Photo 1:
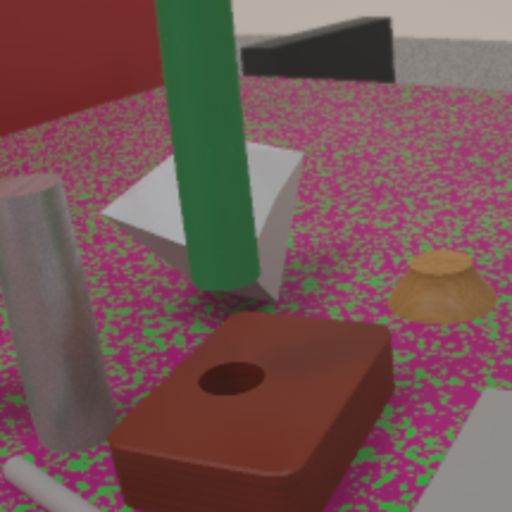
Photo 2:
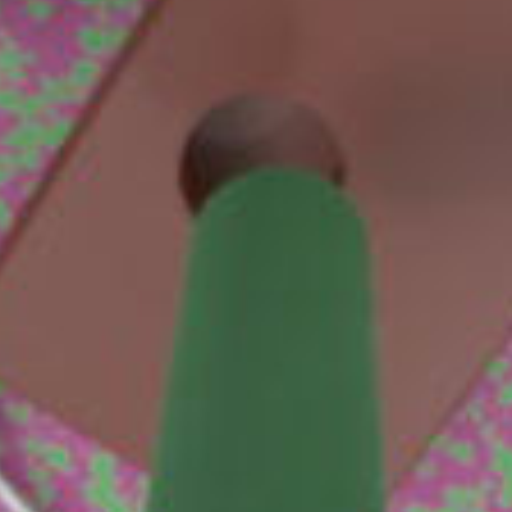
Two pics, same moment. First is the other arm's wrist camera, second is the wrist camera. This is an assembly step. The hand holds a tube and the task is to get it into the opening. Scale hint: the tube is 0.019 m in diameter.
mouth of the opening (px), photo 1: (231, 378)
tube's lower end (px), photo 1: (226, 276)
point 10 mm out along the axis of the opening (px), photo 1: (226, 347)
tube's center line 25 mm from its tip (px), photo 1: (214, 188)
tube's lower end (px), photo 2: (280, 256)
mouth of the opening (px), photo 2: (261, 174)
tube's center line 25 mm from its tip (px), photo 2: (276, 333)
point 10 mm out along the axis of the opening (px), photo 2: (259, 198)
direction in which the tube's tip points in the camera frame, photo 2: [0.00, -0.47, 0.89]
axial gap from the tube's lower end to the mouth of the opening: 31.3 mm
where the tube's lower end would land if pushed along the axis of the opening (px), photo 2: (284, 177)
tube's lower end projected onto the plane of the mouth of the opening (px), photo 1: (240, 377)
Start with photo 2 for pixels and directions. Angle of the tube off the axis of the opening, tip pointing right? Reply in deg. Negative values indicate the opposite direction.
0.0
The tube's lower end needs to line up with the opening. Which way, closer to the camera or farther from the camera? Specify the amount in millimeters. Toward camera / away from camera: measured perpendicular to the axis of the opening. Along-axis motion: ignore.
0.1 mm closer
